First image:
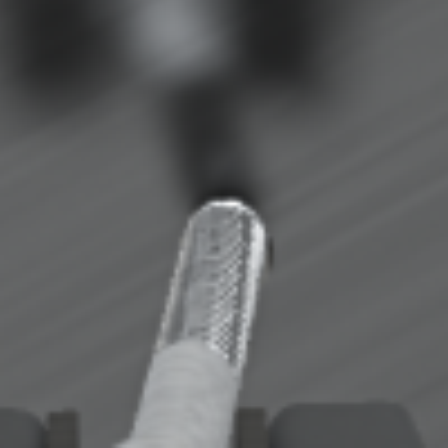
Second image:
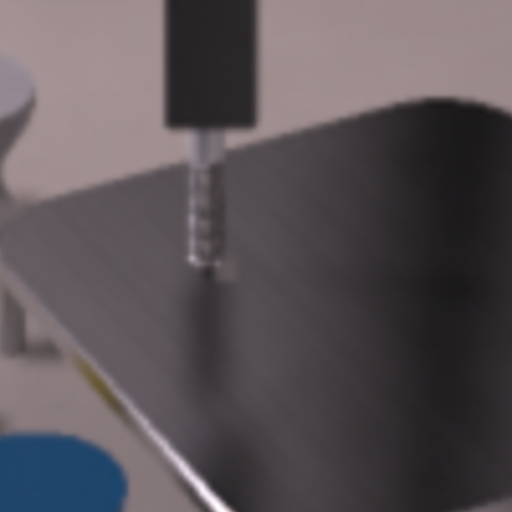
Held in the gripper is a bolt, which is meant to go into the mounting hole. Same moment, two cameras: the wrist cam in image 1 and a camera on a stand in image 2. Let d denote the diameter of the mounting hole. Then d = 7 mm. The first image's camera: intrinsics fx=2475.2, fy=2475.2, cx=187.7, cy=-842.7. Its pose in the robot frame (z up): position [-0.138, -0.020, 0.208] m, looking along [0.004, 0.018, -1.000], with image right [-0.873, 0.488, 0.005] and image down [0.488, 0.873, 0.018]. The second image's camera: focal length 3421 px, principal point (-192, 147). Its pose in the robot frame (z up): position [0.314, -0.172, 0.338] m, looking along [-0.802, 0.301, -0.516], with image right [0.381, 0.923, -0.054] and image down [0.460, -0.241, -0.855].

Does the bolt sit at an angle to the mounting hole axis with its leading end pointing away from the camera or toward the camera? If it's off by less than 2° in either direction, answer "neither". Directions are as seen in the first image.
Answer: neither

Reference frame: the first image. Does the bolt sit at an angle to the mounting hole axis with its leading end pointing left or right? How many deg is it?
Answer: right, 7°

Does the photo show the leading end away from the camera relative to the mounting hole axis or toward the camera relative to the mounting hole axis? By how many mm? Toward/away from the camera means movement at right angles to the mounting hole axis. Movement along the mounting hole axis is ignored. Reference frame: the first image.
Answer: toward, 2.6 mm
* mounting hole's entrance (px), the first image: (225, 255)
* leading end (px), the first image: (226, 239)
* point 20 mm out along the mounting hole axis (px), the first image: (232, 396)
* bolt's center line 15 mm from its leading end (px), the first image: (203, 339)
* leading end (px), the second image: (206, 255)
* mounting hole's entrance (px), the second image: (222, 270)
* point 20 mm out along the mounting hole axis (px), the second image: (223, 166)
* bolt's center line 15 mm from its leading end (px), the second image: (206, 183)
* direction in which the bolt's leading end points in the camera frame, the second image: [0.08, 0.78, 0.62]
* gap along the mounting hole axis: 2.9 mm
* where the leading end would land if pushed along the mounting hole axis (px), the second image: (206, 270)
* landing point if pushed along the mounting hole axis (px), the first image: (225, 220)

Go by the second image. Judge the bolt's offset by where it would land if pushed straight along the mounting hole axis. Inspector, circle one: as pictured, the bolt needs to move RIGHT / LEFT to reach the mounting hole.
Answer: Right

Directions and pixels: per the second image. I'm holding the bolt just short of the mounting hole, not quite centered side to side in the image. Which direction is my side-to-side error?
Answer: Leftward.

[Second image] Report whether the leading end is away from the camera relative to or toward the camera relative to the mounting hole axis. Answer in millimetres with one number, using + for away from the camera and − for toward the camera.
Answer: 0.0
